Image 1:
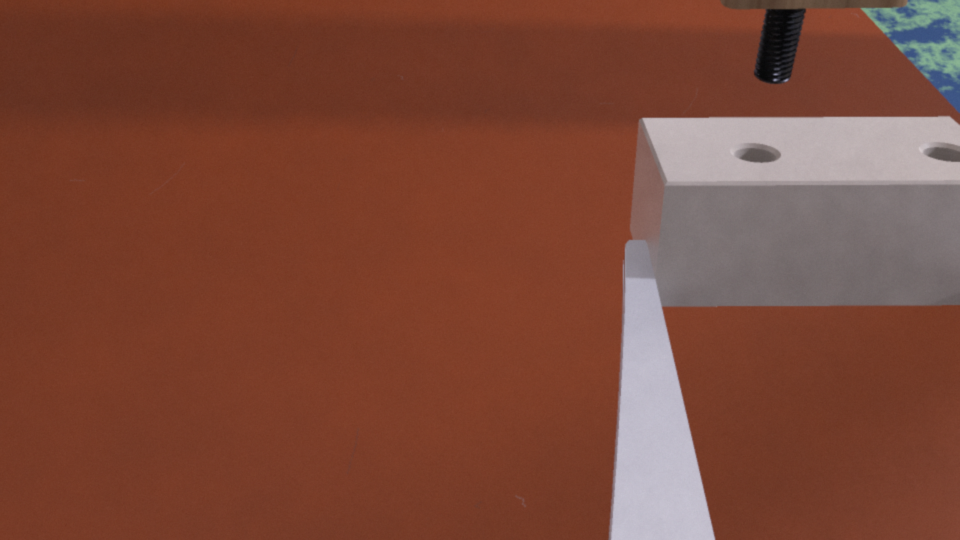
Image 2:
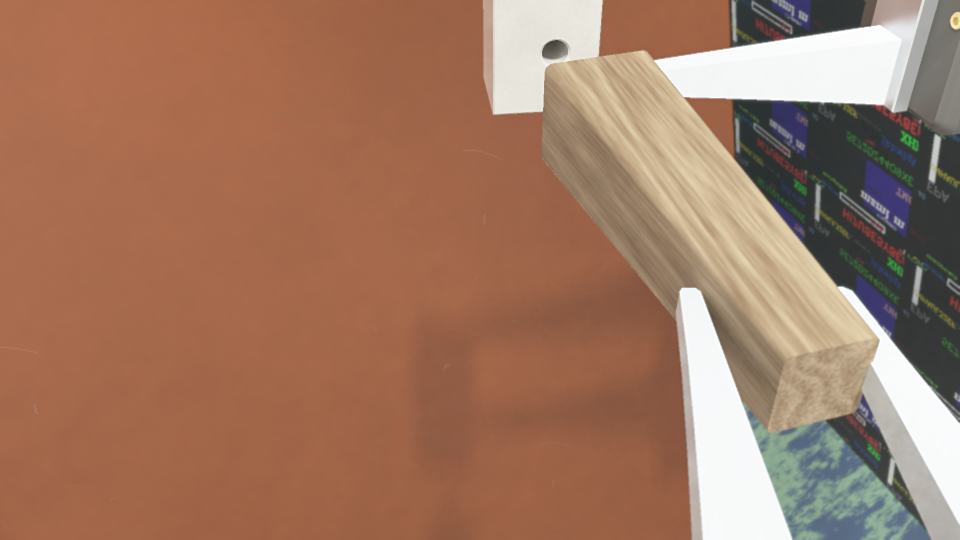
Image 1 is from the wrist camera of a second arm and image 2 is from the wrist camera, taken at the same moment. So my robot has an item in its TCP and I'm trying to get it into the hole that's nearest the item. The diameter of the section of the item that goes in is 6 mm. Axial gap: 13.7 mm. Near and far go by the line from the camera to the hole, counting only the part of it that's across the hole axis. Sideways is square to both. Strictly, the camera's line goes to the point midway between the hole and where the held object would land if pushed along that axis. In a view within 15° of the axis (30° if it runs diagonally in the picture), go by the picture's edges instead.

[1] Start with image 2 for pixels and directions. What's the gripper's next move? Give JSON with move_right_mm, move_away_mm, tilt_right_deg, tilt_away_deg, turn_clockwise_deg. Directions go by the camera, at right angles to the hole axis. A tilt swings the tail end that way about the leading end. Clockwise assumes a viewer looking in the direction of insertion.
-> {"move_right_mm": -0.9, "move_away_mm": 0.2, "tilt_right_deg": -10, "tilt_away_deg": -4, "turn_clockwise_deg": 0}
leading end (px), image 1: (772,75)
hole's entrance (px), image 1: (755,152)
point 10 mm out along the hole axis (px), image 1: (764,95)
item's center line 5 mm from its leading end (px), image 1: (777,47)
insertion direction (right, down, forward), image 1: [0.00, 0.86, 0.50]
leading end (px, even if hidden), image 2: (567,74)
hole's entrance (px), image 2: (555,53)
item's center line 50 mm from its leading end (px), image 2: (651,177)
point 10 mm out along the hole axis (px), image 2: (562,70)
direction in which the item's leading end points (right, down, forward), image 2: [-0.29, -0.59, 0.76]
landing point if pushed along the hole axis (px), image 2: (558,51)
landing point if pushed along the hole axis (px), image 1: (759,154)
